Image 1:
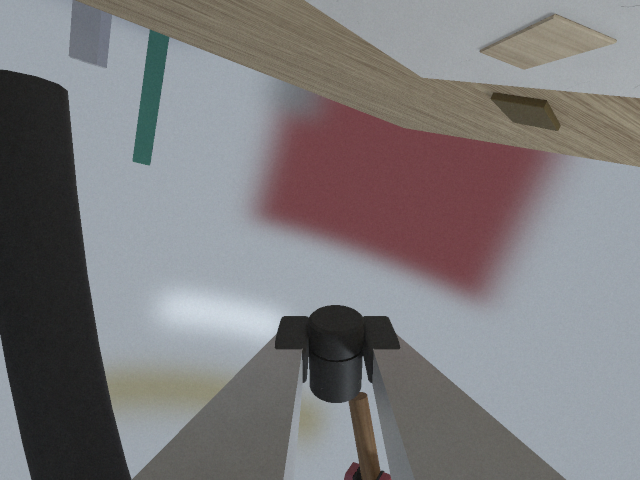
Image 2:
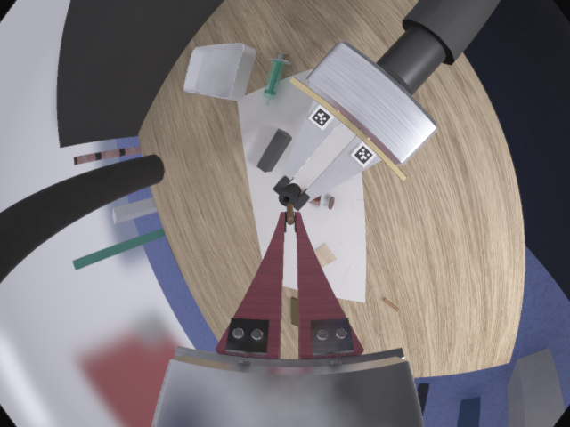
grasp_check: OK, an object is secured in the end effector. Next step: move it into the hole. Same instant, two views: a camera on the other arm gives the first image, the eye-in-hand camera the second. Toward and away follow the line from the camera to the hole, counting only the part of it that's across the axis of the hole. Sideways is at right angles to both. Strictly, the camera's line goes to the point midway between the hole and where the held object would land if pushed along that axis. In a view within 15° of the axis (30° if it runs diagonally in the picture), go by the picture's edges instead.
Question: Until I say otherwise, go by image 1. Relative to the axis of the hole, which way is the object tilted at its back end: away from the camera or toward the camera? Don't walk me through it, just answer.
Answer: toward

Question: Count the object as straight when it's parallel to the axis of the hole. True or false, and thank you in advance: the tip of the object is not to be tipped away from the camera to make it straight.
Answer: True

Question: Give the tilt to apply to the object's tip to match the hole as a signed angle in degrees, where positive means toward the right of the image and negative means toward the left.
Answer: +11°
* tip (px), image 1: (357, 396)
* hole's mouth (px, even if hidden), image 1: (335, 383)
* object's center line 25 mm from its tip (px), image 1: (371, 474)
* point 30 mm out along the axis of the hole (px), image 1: (334, 453)
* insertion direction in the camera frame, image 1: [0.00, -0.95, -0.32]
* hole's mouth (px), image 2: (286, 199)
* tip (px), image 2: (289, 206)
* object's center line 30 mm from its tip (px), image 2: (290, 218)
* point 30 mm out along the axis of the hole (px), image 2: (273, 214)
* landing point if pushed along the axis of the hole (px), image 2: (291, 204)
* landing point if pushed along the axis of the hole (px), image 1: (358, 382)

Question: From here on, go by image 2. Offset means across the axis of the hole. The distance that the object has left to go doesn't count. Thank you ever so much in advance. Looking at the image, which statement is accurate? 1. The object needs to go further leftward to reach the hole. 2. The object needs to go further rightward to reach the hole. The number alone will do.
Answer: 1
